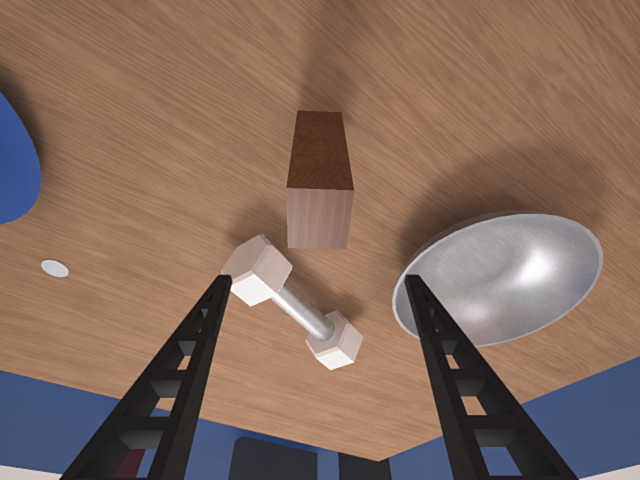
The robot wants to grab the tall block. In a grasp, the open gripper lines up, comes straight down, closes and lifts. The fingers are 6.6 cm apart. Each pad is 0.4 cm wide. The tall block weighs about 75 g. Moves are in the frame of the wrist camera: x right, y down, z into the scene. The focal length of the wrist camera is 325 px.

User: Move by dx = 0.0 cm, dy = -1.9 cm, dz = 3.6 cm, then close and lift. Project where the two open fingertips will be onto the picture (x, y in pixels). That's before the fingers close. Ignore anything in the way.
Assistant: [251, 230] and [385, 230]

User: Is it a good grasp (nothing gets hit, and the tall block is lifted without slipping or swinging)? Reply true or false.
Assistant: false
